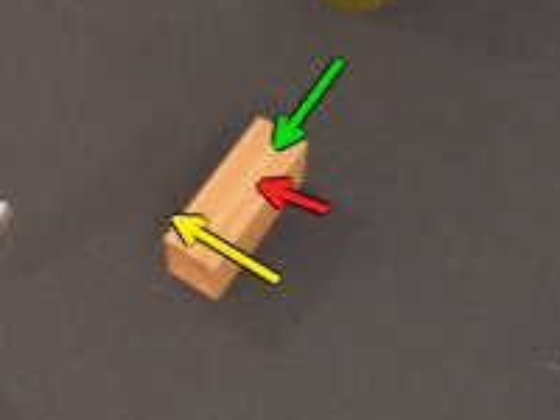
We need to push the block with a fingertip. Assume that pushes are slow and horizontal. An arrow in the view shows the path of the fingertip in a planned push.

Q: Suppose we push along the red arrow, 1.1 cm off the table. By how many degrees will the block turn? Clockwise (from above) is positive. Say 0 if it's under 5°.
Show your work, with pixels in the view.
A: The push goes from (324, 209) to (263, 185).
In the view, it goes mostly left.
The center of mass is at (238, 207).
The push's line passes above the center of mass.
Pushing left, above the center of mass, turns it counterclockwise.
Answer: -23
